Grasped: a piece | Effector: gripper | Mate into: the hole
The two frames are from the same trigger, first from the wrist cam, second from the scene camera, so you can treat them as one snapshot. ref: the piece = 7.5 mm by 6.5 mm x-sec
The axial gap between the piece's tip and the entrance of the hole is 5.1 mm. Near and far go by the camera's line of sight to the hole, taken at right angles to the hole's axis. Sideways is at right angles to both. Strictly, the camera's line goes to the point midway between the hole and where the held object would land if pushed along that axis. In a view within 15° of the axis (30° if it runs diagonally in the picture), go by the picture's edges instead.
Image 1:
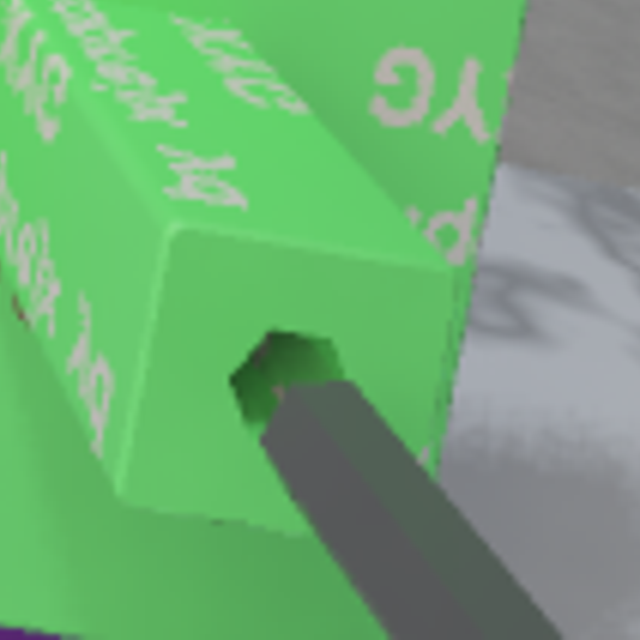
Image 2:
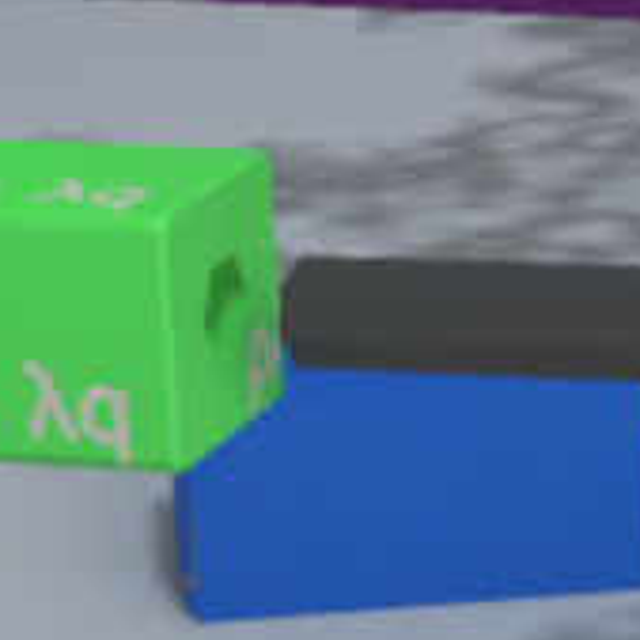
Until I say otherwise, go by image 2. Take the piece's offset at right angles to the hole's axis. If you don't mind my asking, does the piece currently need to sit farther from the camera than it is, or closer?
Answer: farther

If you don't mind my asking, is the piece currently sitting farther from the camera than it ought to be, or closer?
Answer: closer

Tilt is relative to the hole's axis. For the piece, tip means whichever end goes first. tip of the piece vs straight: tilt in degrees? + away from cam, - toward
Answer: -3°

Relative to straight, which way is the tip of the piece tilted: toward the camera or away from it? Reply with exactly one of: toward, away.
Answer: toward

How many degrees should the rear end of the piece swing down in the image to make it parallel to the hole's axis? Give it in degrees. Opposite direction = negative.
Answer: 1

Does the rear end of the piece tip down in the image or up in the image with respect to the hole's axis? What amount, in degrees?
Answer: up, 1 deg

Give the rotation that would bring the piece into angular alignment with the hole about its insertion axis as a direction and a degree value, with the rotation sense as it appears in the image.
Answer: clockwise 10 deg

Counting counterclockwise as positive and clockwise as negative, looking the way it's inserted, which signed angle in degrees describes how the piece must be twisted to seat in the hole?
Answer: -10°
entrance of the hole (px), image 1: (290, 388)
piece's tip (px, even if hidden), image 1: (317, 433)
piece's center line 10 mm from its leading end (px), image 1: (404, 549)
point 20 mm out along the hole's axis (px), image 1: (449, 618)
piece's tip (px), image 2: (293, 311)
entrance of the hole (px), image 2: (225, 309)
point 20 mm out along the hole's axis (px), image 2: (510, 324)
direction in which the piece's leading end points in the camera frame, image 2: [-0.94, -0.04, 0.34]
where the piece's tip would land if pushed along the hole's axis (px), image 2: (222, 308)
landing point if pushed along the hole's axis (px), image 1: (282, 382)

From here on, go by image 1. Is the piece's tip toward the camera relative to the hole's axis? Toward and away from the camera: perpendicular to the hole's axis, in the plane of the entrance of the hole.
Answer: yes

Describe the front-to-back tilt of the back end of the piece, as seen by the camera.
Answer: Leaning away from the camera

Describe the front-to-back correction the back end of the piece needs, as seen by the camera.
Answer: Leaning toward the camera
